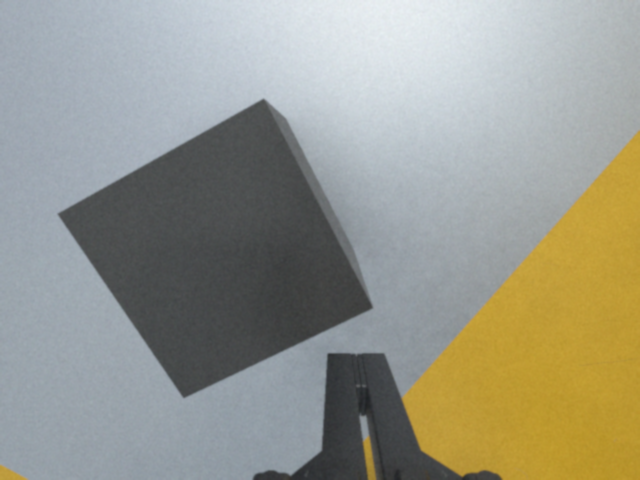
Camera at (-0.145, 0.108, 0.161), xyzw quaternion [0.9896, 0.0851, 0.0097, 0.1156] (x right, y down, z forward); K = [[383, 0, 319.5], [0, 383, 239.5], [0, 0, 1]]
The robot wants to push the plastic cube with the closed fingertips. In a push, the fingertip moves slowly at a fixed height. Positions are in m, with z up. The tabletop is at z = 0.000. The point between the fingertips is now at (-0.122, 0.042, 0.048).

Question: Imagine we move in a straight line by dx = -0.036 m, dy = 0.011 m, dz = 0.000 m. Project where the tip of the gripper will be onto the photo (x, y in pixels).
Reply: (252, 320)

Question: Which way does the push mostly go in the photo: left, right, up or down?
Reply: left

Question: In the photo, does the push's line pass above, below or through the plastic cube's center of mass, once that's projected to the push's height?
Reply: Below it

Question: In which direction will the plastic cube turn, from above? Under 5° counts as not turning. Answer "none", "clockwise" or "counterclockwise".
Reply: clockwise

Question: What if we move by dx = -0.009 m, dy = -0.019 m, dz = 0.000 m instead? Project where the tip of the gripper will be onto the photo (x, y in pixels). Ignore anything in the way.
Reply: (318, 411)

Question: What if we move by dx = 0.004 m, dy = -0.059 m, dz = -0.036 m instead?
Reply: (333, 441)

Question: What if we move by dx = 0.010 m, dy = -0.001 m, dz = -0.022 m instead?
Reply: (375, 341)

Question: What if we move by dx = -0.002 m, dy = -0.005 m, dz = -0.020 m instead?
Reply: (344, 349)
